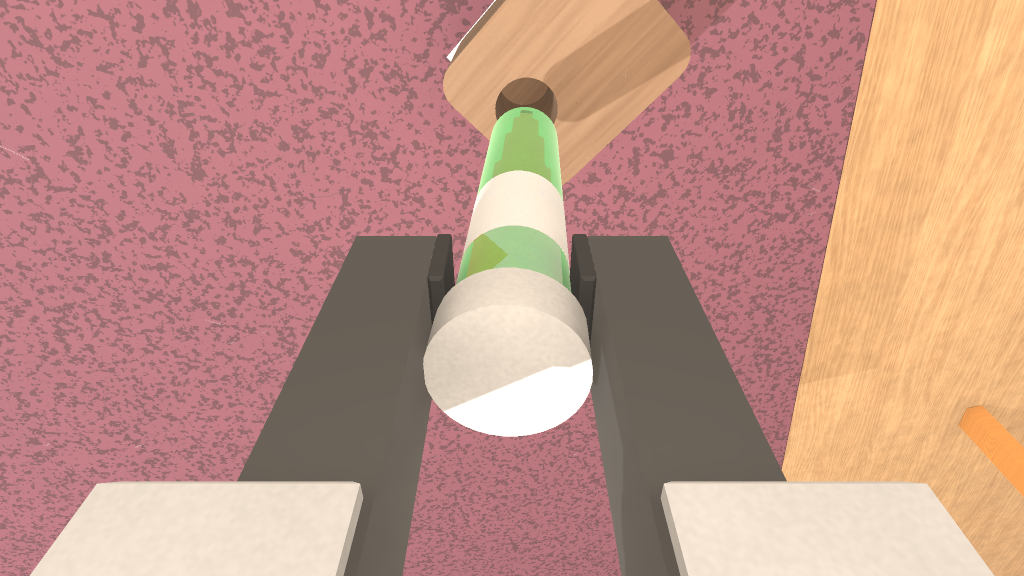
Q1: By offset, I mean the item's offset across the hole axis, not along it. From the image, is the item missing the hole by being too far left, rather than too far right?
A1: Yes

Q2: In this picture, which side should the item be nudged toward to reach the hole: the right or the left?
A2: It should be nudged toward the right.

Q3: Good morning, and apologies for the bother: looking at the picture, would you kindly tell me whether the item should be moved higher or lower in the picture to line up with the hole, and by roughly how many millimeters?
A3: Higher, by 3.4 mm

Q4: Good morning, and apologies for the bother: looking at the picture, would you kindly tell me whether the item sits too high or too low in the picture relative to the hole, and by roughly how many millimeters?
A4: Too low, by 3.4 mm

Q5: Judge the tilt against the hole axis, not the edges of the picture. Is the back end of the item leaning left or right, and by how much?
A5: Left, 2.3°
